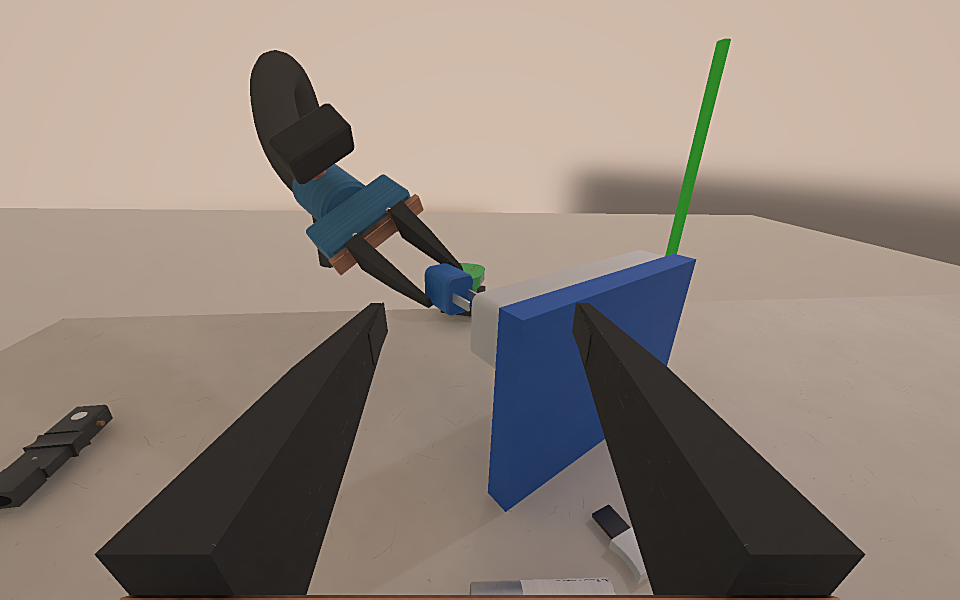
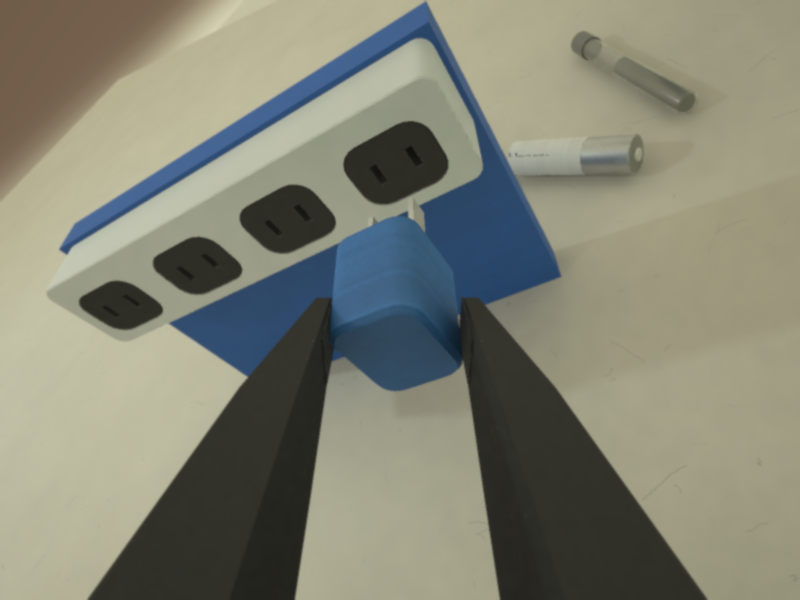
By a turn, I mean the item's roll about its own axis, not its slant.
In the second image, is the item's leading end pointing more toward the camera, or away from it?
Away
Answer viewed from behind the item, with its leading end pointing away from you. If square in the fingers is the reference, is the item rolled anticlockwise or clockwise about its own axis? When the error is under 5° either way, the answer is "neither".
Anticlockwise
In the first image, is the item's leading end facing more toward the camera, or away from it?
Toward
